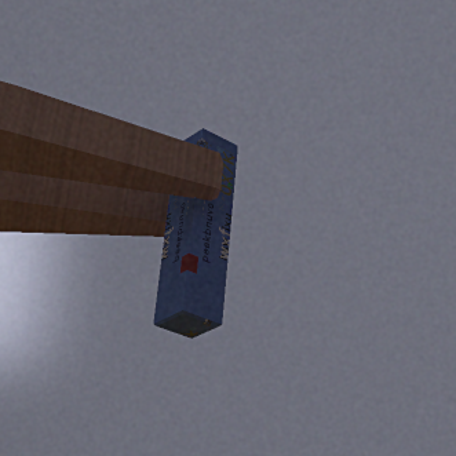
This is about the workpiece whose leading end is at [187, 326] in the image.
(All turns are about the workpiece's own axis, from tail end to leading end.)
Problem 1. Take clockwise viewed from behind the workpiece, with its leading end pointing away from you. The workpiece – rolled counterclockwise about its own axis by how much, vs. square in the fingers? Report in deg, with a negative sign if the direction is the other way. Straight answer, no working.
27

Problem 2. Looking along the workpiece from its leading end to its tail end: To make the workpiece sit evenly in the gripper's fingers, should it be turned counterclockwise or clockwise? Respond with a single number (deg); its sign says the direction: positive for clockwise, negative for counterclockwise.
-27

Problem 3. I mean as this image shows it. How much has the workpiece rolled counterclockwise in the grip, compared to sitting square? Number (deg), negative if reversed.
-27

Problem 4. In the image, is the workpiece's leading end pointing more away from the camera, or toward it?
Toward
